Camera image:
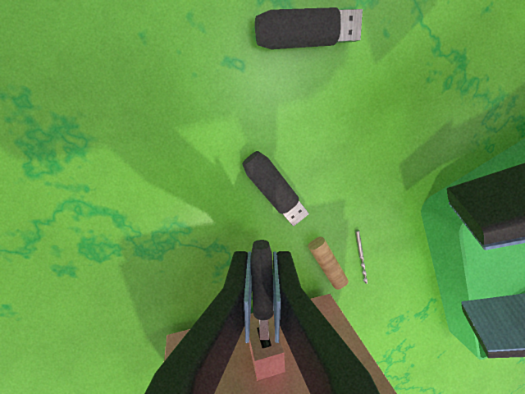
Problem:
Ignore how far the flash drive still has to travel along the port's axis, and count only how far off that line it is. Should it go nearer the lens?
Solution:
No
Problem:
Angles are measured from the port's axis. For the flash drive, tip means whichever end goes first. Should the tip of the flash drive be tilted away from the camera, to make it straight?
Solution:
Yes
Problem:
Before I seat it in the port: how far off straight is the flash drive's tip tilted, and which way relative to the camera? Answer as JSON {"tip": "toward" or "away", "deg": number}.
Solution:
{"tip": "toward", "deg": 9.7}
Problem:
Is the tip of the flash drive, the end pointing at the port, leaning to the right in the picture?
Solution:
No
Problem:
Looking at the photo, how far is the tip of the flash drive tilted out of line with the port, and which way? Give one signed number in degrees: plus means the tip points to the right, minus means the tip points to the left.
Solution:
-2.3°
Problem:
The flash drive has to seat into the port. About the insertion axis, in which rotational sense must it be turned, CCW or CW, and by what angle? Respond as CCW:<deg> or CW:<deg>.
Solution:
CCW:13.7
